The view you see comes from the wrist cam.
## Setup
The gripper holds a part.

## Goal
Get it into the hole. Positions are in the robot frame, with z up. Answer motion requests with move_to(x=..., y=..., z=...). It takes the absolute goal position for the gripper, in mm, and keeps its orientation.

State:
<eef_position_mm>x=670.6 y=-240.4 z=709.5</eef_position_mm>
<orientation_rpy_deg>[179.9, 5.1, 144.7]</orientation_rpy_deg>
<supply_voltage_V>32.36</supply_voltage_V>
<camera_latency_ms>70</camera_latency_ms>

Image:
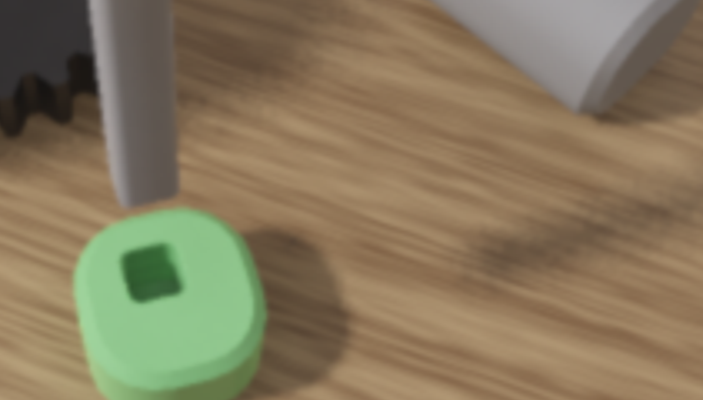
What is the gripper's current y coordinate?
-240.4

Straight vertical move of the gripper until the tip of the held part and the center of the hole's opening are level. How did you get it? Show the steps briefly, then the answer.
Now at x=670.6 y=-240.4 z=709.5
Move by x=0.0 y=0.0 z=-32.2
x: 670.6 + 0.0 = 670.6
y: -240.4 + 0.0 = -240.4
z: 709.5 - 32.2 = 677.3
=> move_to(x=670.6, y=-240.4, z=677.3)

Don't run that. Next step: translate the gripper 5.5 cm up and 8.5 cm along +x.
move_to(x=755.6, y=-240.4, z=764.5)
